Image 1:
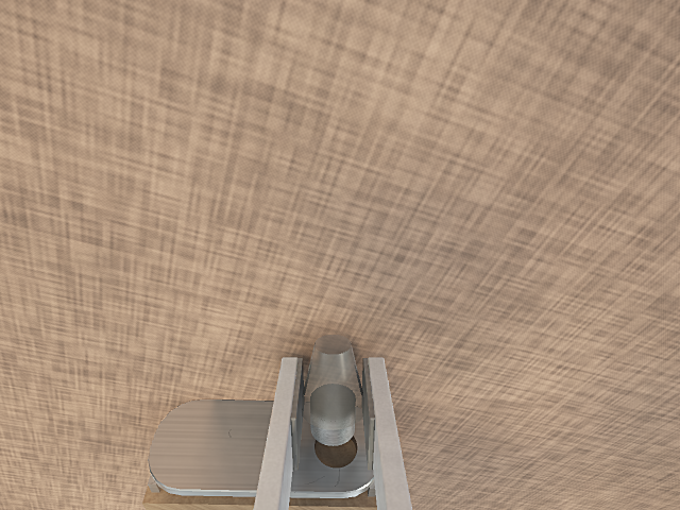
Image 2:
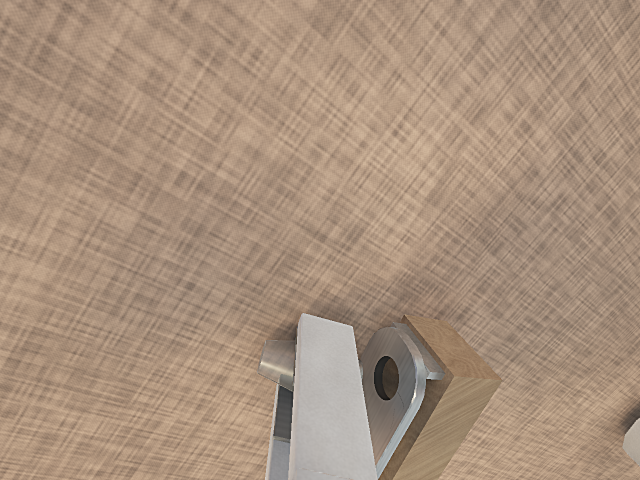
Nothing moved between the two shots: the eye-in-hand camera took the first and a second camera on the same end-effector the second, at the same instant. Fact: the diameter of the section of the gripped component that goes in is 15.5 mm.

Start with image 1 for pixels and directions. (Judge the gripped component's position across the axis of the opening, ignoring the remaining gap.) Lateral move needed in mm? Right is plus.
1.6 mm

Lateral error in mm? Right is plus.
-1.6 mm

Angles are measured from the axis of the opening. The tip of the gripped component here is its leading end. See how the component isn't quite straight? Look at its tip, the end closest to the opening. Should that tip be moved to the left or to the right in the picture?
Left

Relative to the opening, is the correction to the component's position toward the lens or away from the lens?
Away from the lens

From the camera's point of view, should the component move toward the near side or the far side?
Toward the far side.

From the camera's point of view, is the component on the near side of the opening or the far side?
The near side.

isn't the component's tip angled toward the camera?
yes

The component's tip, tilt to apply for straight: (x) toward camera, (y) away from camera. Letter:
y
